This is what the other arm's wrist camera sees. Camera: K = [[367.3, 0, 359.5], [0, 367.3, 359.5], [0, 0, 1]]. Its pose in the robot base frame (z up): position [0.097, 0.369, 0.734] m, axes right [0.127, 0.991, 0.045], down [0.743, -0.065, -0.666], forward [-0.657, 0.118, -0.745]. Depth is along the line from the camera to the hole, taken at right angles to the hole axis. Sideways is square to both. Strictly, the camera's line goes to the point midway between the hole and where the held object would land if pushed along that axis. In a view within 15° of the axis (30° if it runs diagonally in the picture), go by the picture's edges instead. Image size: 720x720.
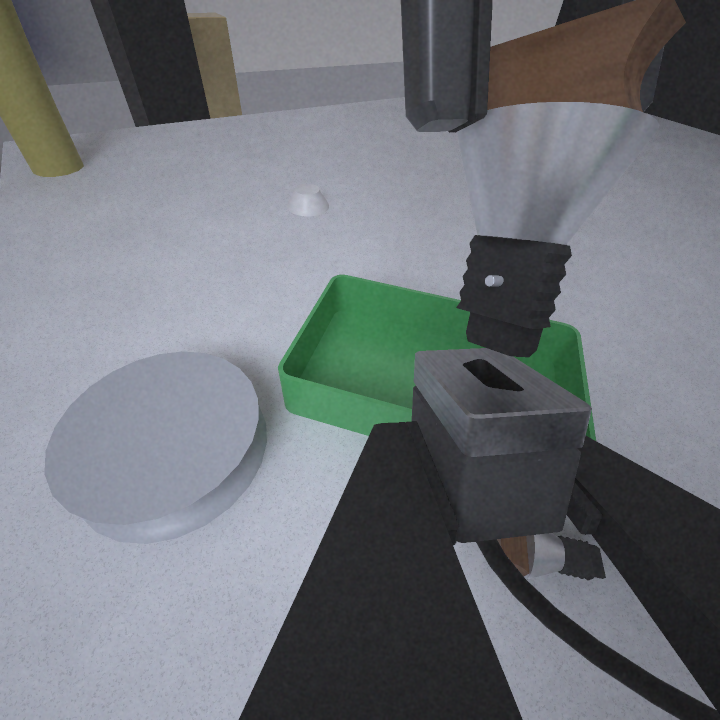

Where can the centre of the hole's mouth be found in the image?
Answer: (488, 373)
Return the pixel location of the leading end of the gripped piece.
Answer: (493, 347)
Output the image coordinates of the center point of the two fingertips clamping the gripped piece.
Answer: (528, 124)
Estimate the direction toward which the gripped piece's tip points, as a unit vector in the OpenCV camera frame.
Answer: [-0.12, 0.94, 0.33]
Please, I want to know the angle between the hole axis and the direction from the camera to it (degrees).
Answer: 69°
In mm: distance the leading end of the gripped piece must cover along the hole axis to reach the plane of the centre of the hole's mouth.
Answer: 4.4 mm
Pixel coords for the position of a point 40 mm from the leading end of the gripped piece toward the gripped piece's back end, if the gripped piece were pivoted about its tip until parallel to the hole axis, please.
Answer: (528, 71)
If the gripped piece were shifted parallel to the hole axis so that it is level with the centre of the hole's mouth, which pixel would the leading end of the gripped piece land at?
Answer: (490, 370)
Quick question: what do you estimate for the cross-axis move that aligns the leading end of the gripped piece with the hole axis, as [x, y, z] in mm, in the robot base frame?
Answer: [1.2, -1.0, 0.6]
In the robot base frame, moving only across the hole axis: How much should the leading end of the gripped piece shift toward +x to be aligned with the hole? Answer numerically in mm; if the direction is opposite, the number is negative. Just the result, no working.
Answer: 1.2
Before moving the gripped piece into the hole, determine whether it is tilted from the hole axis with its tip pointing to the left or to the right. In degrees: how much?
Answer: left, 6°
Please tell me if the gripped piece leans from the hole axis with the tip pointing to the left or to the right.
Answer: left
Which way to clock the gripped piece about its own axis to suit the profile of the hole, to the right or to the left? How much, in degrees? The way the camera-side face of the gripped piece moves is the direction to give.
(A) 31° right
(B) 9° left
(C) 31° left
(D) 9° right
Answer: C
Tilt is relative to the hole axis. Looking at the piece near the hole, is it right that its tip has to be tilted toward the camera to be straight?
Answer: No
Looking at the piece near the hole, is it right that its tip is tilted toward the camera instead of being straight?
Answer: Yes
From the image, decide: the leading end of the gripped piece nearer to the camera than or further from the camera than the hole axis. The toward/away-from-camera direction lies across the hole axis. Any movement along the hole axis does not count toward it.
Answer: further
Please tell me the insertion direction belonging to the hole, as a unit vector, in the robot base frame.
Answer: [0.47, -0.02, -0.88]
